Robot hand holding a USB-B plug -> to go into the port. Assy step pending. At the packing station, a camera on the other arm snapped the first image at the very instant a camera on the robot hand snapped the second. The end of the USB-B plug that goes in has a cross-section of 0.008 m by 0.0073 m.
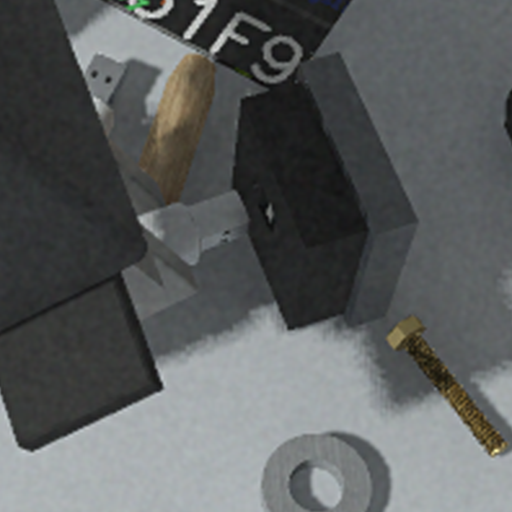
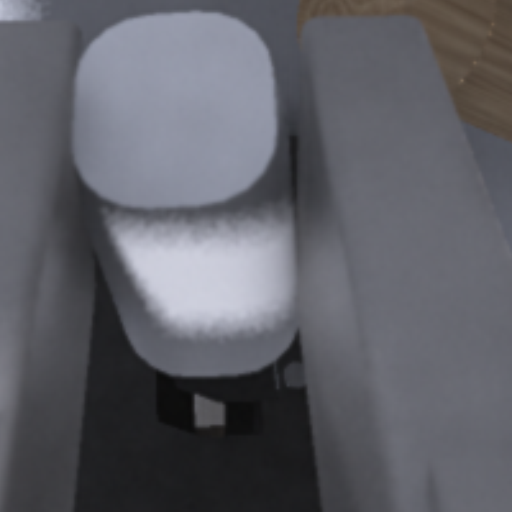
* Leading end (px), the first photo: (241, 213)
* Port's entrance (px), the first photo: (267, 211)
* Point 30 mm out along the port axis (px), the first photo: (130, 253)
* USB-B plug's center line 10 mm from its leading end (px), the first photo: (198, 229)
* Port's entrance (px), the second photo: (207, 380)
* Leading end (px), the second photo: (226, 349)
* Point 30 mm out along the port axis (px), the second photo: (208, 159)
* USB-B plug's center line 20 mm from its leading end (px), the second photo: (200, 229)
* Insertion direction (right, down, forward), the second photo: [0.02, 0.68, 0.73]
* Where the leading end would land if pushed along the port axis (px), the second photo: (225, 379)
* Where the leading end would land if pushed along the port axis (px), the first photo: (264, 206)
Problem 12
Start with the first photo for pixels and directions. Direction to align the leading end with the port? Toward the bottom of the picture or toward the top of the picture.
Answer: Down
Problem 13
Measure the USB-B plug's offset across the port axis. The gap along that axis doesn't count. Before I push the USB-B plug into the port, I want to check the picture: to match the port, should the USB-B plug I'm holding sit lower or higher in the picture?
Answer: lower
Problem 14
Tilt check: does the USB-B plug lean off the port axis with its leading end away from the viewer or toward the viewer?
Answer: Away
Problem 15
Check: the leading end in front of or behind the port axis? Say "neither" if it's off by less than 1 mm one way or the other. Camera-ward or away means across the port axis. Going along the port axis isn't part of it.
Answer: neither
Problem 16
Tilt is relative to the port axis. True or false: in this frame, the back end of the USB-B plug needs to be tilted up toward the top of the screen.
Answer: True
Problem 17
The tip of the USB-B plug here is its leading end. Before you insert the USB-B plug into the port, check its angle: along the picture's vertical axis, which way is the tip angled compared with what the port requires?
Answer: Up
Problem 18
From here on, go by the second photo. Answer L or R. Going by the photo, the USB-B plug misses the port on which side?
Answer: R
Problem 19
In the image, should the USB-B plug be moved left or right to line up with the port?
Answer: Left
